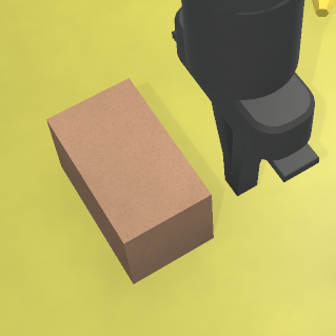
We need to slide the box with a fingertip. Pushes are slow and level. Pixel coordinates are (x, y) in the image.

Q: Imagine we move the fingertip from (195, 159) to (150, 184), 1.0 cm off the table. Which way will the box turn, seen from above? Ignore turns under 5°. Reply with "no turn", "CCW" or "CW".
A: no turn
